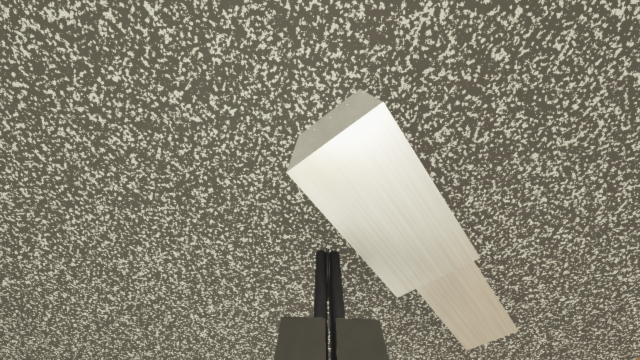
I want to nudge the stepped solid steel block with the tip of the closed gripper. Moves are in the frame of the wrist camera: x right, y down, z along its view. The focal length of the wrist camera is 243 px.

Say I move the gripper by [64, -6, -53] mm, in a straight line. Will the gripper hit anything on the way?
Yes.
